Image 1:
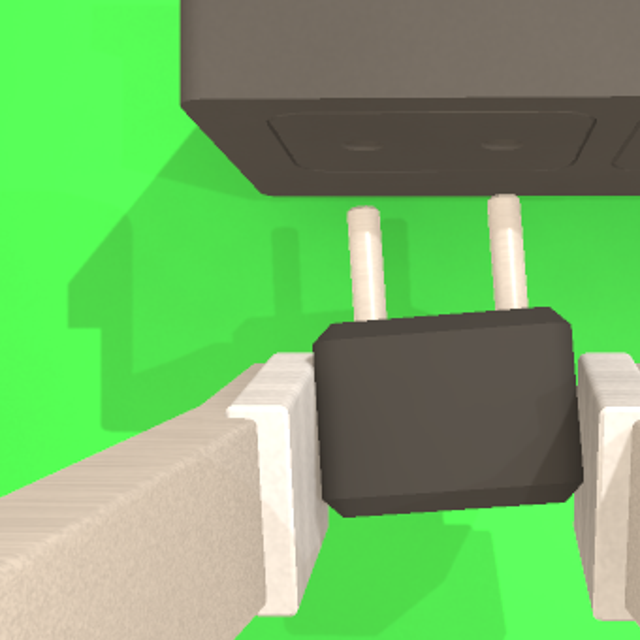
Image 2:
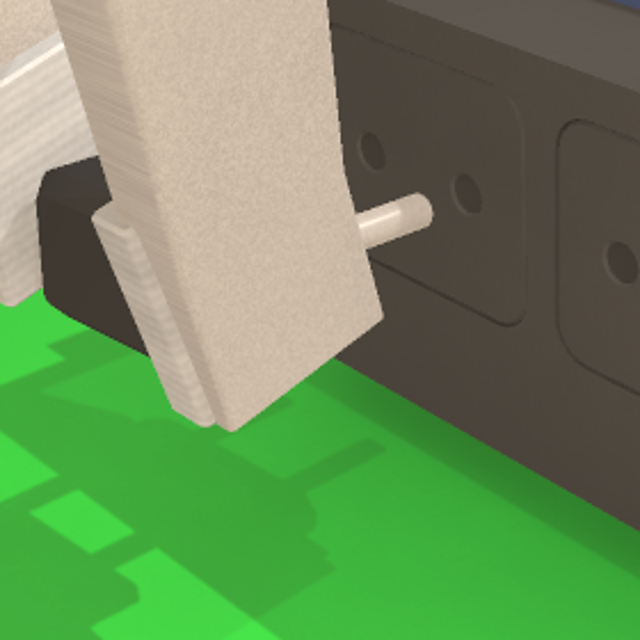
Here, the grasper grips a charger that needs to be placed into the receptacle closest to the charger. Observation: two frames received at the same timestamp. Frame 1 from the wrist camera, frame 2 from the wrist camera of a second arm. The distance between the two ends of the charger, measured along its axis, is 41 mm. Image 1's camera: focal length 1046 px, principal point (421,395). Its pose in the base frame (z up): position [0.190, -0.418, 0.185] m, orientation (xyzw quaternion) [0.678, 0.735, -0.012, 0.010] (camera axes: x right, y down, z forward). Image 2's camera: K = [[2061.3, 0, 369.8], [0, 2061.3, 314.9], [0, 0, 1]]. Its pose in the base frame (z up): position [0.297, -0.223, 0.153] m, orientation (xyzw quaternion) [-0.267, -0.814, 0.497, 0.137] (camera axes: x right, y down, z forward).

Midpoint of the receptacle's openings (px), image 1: (432,145)
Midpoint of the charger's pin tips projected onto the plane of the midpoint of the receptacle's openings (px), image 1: (432,144)
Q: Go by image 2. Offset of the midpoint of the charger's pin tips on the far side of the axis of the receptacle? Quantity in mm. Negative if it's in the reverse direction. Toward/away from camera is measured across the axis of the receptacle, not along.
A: -0.1
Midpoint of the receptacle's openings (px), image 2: (417,173)
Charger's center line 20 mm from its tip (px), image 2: (251,231)
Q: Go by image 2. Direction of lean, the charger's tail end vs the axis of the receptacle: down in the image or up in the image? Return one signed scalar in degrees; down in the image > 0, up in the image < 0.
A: -1.0
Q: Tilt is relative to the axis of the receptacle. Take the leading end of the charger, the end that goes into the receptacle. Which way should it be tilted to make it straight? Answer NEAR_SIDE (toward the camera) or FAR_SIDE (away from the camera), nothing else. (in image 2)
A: NEAR_SIDE
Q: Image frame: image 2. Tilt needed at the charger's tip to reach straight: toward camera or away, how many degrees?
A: Toward, 5.6°
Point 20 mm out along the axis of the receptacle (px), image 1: (432,292)
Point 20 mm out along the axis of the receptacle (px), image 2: (294,219)
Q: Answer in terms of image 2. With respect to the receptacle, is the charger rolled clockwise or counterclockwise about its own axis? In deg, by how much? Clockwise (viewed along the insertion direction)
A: 1.4° counterclockwise
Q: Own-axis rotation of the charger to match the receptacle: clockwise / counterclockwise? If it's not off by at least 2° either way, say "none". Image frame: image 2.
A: none
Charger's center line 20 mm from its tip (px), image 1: (443,349)
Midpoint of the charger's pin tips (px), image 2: (370,189)
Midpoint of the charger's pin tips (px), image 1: (432,202)
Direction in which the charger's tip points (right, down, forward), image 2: [0.72, -0.29, 0.62]
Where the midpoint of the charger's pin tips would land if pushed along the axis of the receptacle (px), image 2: (417,172)
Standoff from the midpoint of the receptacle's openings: 7.9 mm
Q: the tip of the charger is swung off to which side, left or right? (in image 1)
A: left
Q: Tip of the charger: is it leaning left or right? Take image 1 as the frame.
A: Left.
